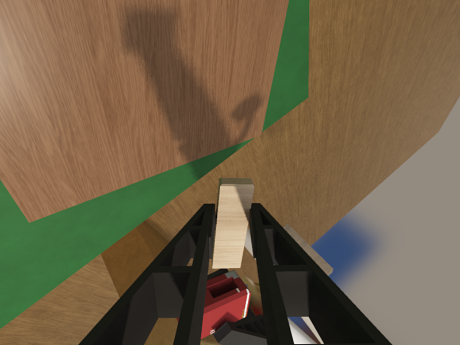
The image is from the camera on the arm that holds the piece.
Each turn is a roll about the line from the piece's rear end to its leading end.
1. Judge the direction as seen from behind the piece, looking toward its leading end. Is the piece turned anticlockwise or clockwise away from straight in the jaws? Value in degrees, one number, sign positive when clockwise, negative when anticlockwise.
-6

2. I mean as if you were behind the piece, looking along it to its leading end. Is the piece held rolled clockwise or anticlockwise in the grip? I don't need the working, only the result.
anticlockwise

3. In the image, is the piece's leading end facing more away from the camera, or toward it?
away

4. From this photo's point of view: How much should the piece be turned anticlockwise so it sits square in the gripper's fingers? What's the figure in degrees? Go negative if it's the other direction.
-6
